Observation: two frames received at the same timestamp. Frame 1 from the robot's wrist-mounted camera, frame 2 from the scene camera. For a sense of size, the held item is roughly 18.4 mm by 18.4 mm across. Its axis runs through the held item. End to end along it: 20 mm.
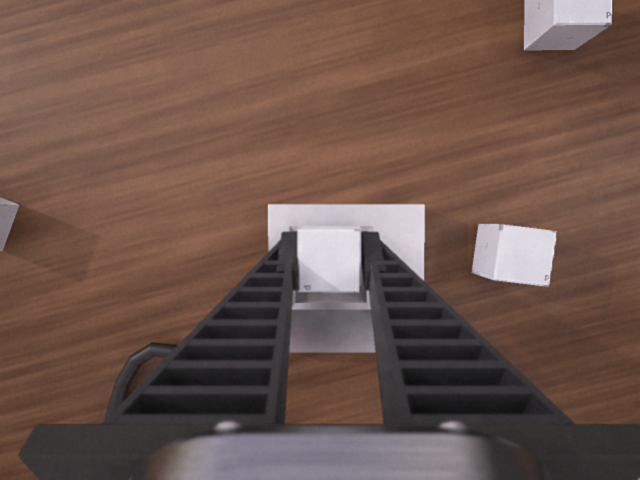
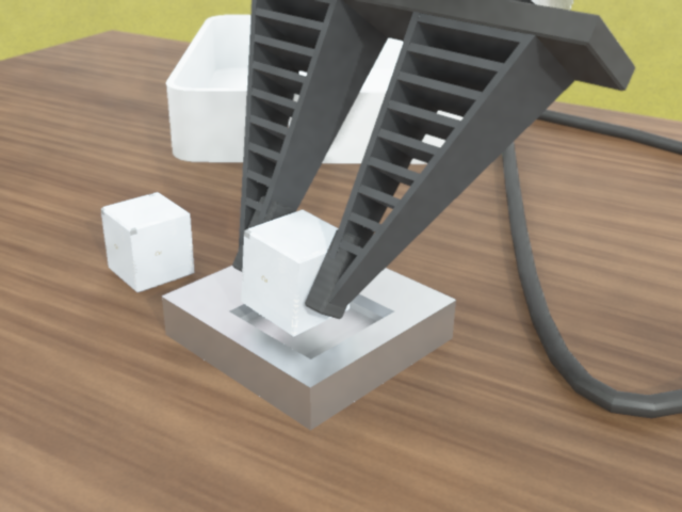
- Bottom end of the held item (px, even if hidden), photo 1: [332, 252]
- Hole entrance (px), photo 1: [331, 267]
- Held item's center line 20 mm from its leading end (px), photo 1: [329, 261]
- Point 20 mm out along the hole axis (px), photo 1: [333, 275]
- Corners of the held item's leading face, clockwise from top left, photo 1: [306, 227], [358, 227], [357, 278], [306, 277]
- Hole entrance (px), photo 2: [311, 311]
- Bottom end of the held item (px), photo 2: [295, 307]
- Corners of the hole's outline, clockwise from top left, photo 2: [239, 311], [312, 275], [384, 311], [311, 352]
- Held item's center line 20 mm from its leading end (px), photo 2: [301, 233]
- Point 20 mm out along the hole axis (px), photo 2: [311, 238]
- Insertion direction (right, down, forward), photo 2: [-0.01, 0.89, 0.47]
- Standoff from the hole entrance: 3.4 mm
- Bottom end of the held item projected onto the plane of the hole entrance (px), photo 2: [295, 319]
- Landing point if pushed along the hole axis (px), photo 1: [331, 252]
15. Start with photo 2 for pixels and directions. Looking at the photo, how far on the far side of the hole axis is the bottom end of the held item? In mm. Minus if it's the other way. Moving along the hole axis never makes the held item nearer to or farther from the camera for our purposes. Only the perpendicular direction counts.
-3.6
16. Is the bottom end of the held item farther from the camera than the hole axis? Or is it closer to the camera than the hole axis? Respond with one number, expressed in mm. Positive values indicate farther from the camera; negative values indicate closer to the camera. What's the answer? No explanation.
-3.6
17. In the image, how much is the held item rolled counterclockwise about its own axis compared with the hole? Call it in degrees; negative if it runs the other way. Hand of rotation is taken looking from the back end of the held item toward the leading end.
0
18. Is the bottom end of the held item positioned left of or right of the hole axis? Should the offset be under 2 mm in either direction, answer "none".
Left
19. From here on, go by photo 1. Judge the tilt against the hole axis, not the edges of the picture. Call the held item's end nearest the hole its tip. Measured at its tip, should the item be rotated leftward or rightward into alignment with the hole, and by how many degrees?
Leftward, 4°
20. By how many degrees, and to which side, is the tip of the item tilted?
4° to the right
